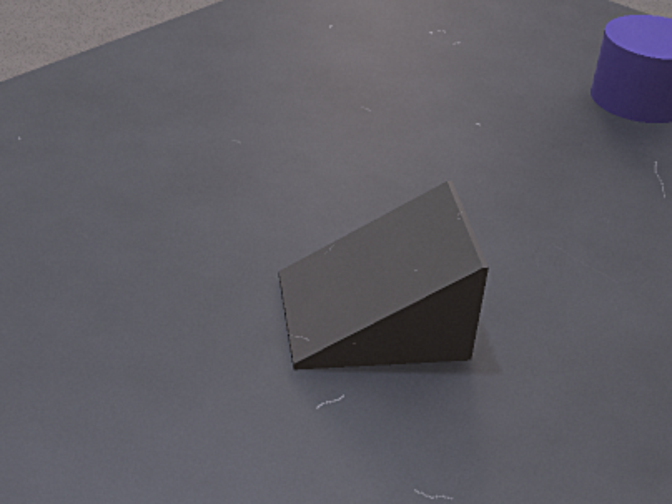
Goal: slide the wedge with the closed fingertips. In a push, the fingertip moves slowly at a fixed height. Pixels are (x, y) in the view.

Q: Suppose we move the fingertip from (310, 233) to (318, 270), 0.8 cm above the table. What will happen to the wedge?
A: It slides, and turns counterclockwise by about 20° (seen from above).
